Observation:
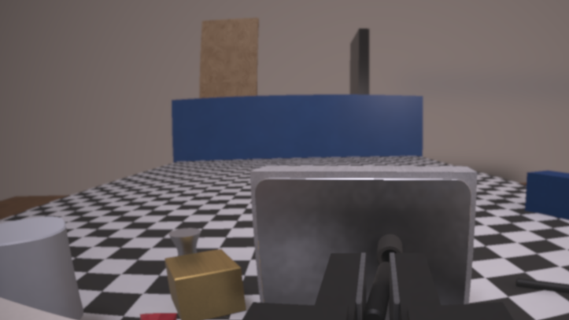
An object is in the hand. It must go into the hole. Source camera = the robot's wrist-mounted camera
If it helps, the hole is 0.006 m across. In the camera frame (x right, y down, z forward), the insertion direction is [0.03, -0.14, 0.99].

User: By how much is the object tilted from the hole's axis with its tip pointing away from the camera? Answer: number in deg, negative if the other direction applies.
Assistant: 4

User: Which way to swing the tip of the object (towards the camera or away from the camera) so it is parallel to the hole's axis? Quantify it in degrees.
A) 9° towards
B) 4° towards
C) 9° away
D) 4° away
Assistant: B

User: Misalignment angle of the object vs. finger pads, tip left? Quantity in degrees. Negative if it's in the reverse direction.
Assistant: -5

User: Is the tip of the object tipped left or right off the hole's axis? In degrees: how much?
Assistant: right, 3°

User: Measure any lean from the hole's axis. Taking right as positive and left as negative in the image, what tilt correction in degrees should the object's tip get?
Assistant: -3°
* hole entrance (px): (389, 257)
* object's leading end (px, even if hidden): (386, 268)
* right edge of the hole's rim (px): (398, 257)
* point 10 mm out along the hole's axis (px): (389, 268)
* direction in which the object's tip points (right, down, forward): [0.09, -0.07, 0.99]
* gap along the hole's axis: 10.9 mm
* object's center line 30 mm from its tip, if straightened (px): (384, 313)
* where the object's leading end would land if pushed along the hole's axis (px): (386, 257)
